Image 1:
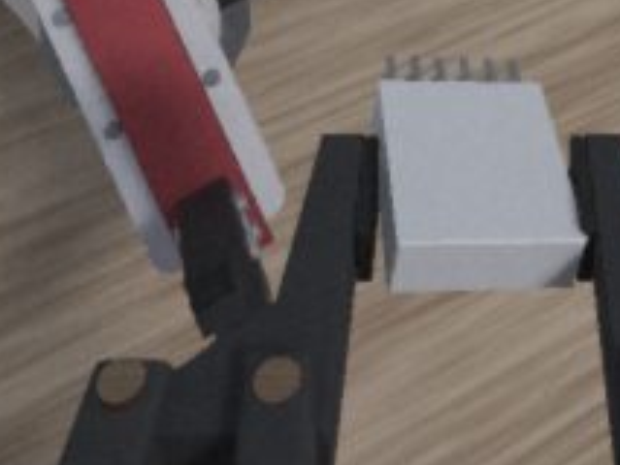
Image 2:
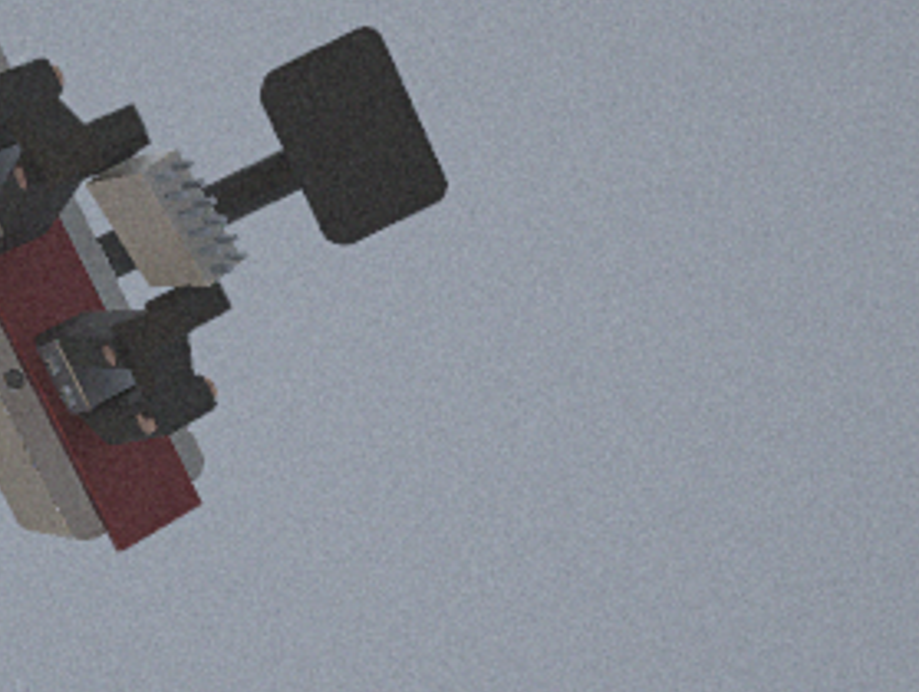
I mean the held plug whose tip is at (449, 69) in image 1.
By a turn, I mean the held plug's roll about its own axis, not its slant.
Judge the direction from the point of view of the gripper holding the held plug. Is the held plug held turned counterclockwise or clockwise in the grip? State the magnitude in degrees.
10° clockwise

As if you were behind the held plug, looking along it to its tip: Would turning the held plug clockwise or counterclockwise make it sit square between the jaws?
counterclockwise

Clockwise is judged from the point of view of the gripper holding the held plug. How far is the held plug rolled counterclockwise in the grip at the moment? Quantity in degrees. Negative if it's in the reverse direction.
-10

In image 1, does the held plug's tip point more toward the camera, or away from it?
away
